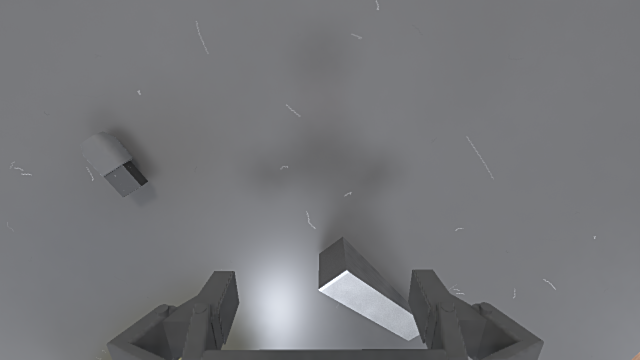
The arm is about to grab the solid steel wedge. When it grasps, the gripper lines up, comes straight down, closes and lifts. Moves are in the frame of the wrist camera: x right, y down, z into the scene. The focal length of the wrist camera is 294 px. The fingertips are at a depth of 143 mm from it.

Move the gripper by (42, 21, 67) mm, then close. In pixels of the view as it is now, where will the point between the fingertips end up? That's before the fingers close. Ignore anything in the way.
(380, 282)

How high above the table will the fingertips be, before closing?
9 mm

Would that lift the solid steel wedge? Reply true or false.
true

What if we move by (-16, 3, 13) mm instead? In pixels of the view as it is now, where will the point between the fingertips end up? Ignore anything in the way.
(293, 283)

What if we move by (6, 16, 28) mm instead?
(333, 296)

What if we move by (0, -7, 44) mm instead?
(322, 250)

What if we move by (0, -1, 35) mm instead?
(322, 264)

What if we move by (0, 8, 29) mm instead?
(322, 282)

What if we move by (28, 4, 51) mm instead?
(365, 264)

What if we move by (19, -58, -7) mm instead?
(364, 165)

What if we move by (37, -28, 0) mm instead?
(398, 228)
